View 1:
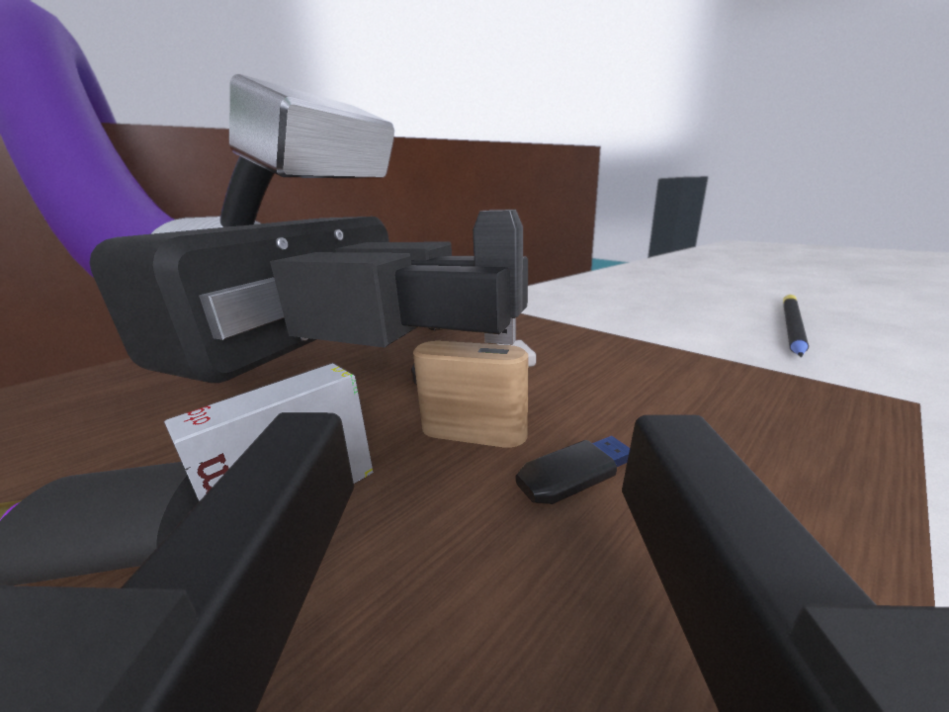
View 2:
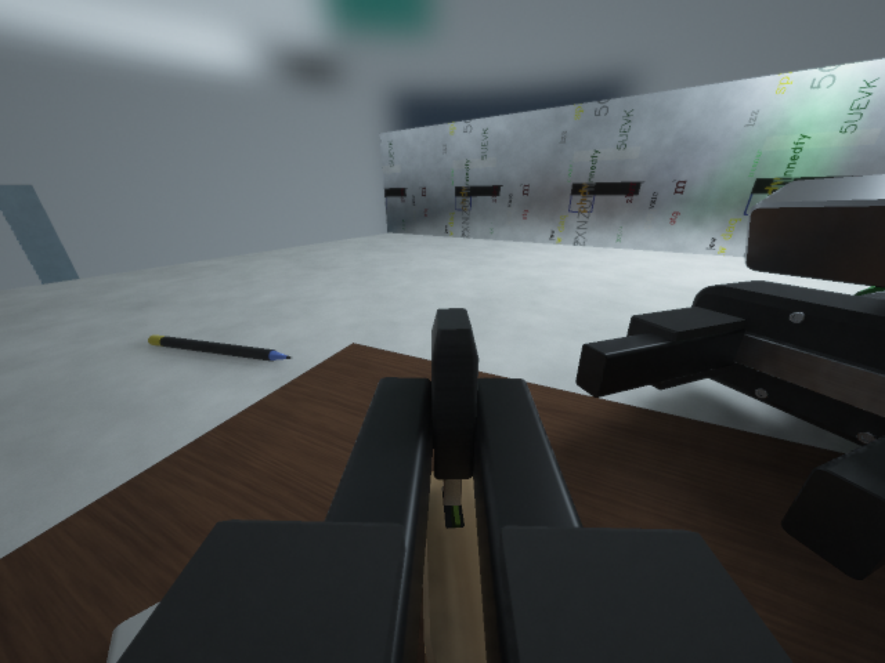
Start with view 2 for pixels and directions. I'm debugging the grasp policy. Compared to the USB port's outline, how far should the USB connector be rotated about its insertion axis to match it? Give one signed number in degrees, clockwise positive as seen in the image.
-3°
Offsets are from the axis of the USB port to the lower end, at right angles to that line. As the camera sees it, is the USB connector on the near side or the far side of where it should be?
the far side
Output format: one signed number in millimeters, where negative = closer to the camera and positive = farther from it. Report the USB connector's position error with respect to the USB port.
2.8
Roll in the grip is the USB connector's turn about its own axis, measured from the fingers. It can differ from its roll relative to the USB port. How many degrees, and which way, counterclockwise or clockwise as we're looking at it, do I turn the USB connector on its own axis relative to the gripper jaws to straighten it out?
3 degrees clockwise
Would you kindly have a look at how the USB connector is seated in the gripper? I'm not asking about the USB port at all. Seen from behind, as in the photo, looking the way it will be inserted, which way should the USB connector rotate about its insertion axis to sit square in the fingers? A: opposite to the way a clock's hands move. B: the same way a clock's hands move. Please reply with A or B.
B
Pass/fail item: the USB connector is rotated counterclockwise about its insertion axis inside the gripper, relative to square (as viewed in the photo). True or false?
True
